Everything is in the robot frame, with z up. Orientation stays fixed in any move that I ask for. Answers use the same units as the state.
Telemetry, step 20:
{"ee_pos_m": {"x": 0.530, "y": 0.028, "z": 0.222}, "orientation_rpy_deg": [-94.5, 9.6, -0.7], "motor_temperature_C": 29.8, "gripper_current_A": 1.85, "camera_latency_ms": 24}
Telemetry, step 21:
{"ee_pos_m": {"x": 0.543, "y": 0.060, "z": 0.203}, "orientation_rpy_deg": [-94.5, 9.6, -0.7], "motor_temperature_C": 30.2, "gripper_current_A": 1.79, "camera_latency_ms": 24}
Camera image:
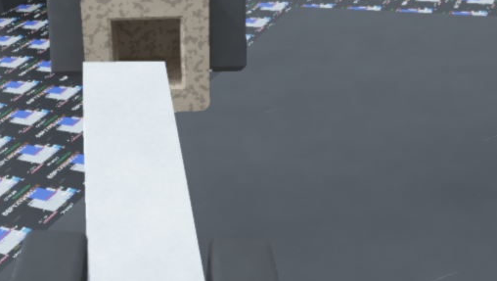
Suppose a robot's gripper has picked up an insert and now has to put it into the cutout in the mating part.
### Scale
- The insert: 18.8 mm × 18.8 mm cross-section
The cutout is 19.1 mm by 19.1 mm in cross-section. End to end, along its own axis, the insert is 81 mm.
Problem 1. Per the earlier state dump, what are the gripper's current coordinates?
{"x": 0.543, "y": 0.060, "z": 0.203}

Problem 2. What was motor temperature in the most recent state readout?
30.2 C

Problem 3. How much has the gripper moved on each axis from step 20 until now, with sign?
{"x": 0.013, "y": 0.032, "z": -0.019}
